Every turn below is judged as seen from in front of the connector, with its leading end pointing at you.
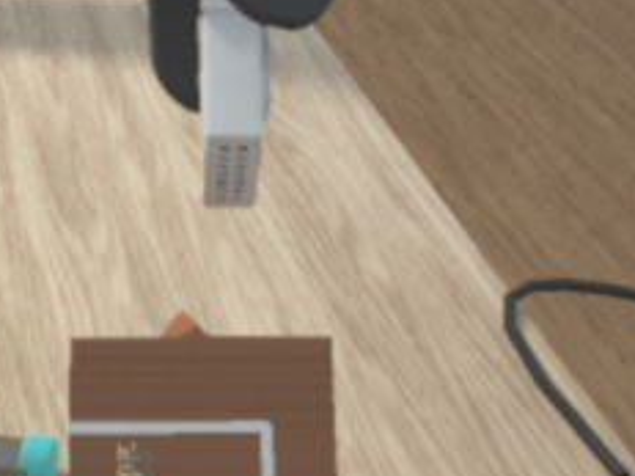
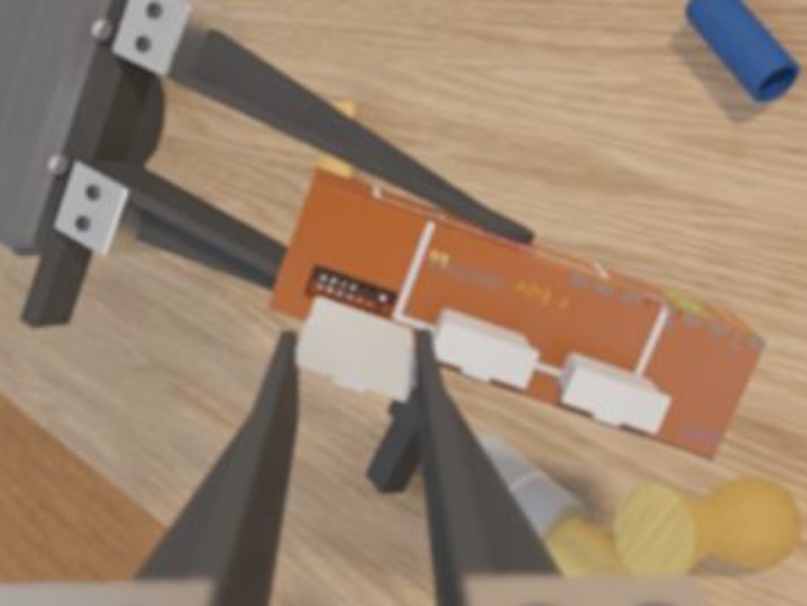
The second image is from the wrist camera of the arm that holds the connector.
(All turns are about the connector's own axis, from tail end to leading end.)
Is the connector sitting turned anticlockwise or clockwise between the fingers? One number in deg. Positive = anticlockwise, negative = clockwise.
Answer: +21

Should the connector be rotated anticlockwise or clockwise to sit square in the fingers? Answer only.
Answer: Clockwise
